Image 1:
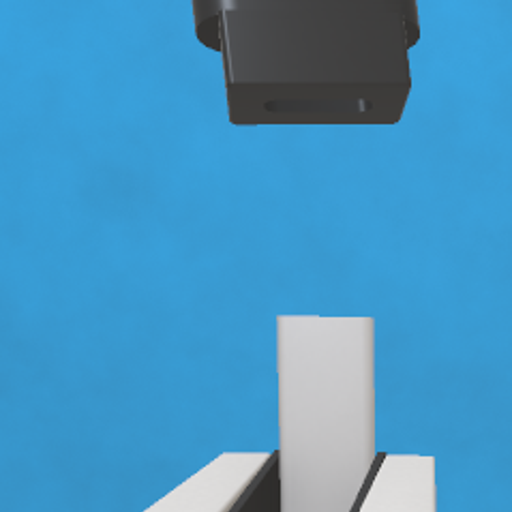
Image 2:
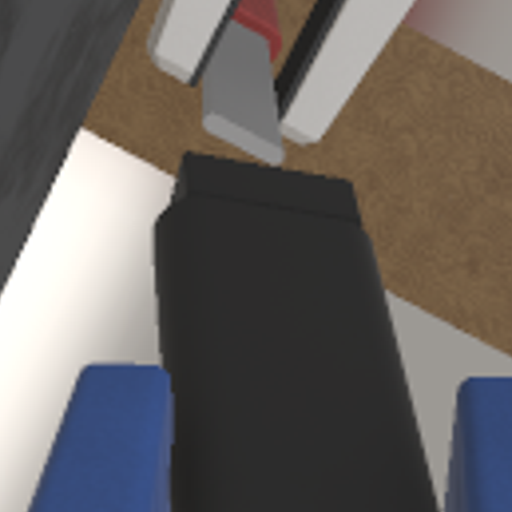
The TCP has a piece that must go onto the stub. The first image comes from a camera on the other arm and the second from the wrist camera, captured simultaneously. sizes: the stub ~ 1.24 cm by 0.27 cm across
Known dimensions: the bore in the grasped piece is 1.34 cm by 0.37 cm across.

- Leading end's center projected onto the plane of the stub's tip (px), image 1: (322, 316)
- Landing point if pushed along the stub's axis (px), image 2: (250, 129)
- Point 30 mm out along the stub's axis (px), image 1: (322, 70)
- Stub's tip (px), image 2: (243, 139)
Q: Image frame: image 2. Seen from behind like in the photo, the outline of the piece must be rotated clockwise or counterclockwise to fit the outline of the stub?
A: clockwise
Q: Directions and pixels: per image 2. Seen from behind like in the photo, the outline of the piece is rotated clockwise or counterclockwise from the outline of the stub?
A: counterclockwise
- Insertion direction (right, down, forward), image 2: [-0.06, -0.55, 0.83]
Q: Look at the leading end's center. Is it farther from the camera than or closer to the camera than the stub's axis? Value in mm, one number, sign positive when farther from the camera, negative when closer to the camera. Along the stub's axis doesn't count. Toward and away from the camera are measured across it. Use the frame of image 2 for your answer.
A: -1.4
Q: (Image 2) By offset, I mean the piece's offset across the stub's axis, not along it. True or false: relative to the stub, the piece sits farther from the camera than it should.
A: False
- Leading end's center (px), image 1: (319, 106)
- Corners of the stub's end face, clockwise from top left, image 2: (209, 110), (286, 152), (277, 168), (200, 127)
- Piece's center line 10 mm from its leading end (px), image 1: (309, 24)
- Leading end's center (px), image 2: (258, 204)
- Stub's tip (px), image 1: (325, 317)
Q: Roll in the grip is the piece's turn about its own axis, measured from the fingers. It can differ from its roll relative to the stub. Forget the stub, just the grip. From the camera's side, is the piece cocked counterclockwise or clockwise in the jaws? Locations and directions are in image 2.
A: clockwise
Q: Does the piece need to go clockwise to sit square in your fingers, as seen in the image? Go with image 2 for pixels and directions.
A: No
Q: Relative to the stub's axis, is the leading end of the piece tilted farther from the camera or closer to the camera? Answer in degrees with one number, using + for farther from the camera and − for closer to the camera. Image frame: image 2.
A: -10
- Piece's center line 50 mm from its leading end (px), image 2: (303, 489)
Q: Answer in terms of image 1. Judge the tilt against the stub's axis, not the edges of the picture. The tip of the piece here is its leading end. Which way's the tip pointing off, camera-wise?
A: Toward the camera.
